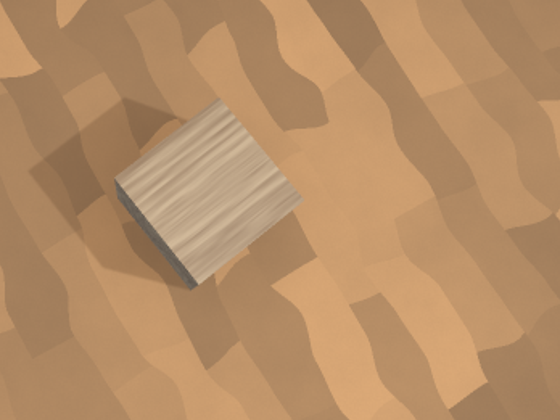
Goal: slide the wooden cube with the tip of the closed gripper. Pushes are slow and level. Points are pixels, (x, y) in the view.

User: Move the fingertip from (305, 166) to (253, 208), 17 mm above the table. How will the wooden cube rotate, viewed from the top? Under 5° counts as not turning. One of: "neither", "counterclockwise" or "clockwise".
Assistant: clockwise
